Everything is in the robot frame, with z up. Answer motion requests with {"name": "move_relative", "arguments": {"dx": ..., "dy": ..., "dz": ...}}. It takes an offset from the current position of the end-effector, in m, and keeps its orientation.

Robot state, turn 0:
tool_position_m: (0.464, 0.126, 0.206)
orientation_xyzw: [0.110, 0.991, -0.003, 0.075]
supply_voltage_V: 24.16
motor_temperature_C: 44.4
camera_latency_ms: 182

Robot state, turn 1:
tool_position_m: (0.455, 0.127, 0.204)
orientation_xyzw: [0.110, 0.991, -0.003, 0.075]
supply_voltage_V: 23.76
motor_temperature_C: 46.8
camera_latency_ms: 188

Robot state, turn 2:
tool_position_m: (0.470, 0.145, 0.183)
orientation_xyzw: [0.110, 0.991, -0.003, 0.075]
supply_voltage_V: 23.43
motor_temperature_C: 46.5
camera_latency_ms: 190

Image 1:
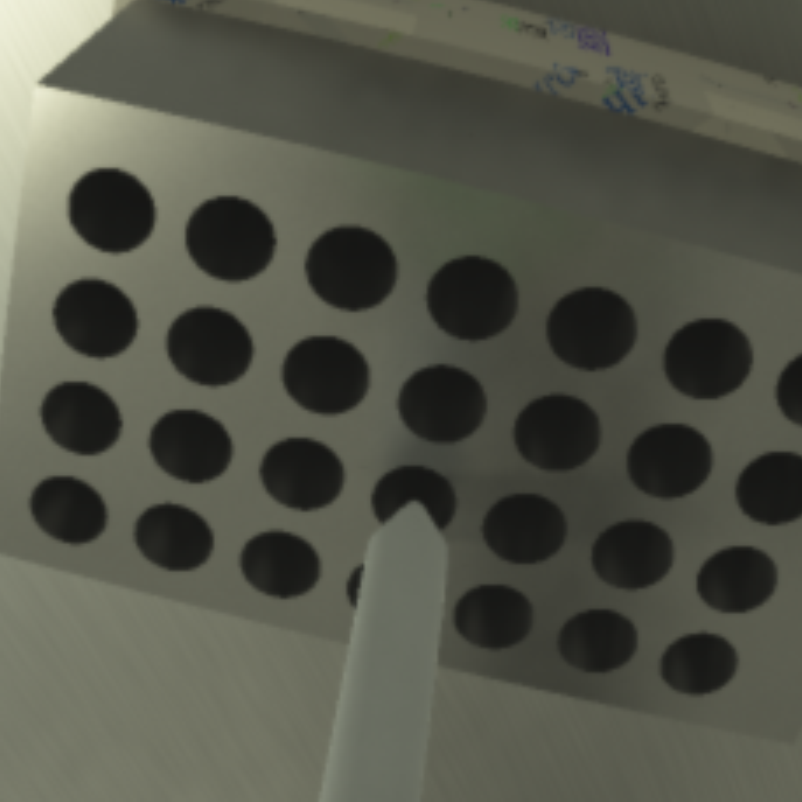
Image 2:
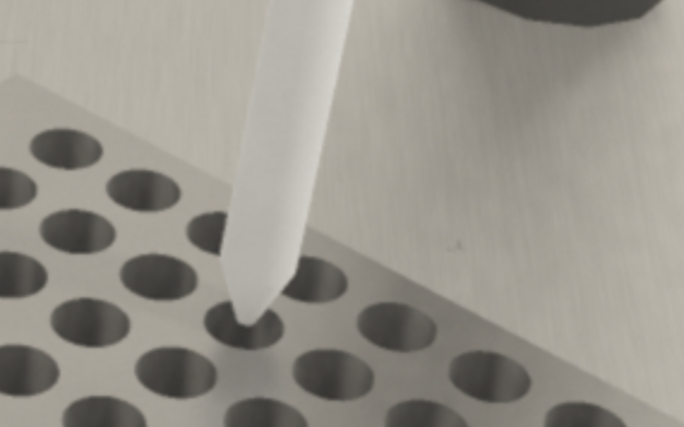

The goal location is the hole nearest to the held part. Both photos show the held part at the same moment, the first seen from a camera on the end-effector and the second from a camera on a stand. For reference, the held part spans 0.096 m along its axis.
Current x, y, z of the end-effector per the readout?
(0.470, 0.145, 0.183)

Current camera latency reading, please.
190 ms

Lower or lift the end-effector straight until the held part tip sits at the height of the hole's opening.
{"name": "move_relative", "arguments": {"dx": 0.000, "dy": 0.000, "dz": 0.000}}

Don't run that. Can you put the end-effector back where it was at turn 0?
{"name": "move_relative", "arguments": {"dx": -0.006, "dy": -0.019, "dz": 0.023}}
